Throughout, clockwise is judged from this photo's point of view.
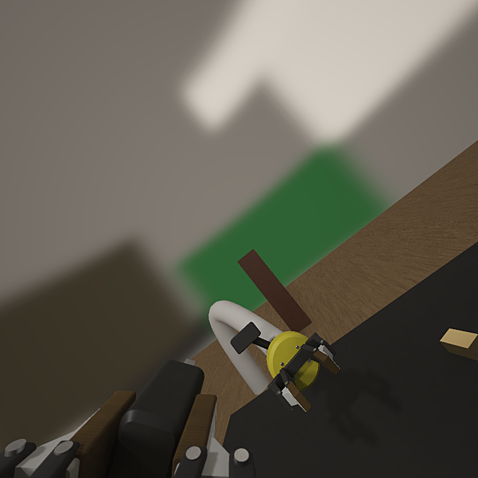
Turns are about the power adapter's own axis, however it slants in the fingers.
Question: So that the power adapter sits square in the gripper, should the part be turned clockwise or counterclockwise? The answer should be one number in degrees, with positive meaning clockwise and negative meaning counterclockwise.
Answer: -12
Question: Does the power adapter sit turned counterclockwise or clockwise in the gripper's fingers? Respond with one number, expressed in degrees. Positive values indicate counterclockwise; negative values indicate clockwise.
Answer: -12
